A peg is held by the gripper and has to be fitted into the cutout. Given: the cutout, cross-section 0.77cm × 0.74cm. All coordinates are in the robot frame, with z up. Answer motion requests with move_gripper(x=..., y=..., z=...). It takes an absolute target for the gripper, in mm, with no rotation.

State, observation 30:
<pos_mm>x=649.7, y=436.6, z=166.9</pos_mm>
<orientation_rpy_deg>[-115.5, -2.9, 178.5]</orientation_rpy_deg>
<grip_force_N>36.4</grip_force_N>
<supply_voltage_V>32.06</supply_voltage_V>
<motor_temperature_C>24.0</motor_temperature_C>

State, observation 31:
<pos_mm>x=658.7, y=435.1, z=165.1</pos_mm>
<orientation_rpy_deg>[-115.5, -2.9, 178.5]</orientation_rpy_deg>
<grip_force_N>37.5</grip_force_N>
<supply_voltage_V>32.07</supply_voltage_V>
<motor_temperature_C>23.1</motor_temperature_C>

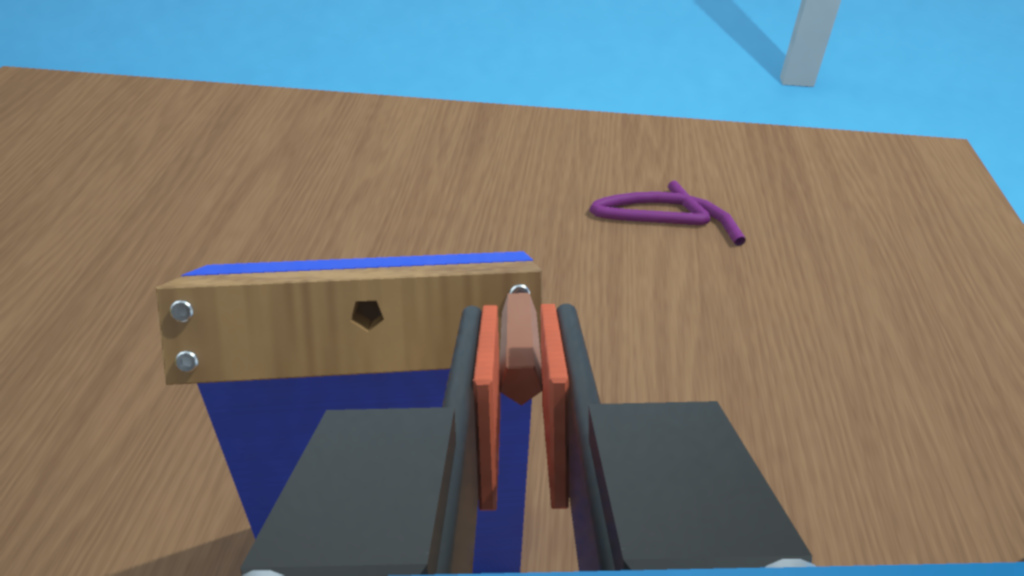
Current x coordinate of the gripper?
658.7
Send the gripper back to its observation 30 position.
move_gripper(x=649.7, y=436.6, z=166.9)
